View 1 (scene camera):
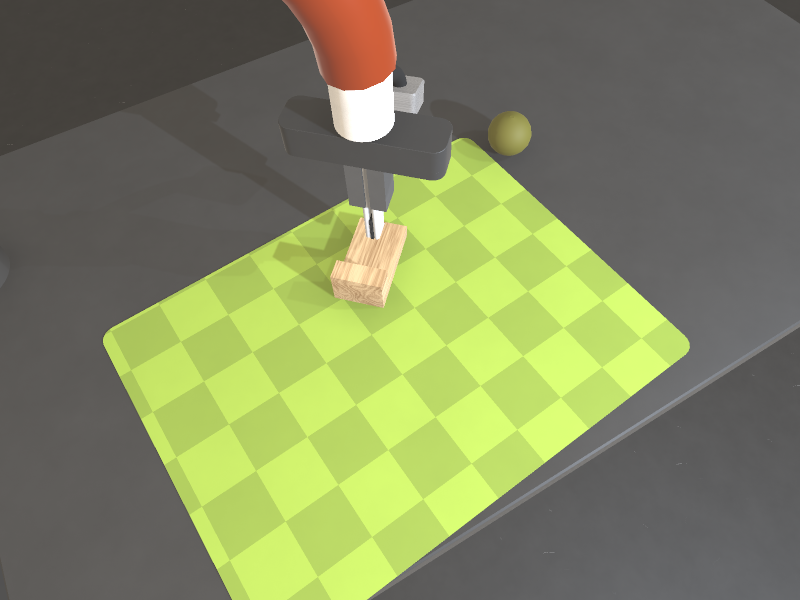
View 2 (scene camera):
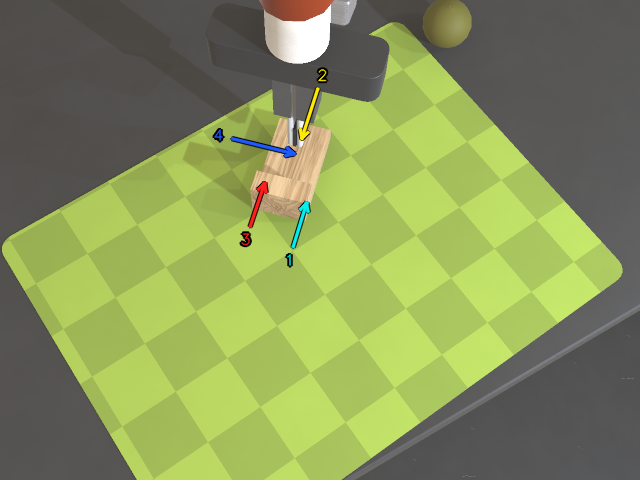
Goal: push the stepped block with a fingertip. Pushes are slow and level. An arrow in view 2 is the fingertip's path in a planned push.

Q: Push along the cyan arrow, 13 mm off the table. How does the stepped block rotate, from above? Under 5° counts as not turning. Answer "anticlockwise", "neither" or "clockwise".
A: anticlockwise
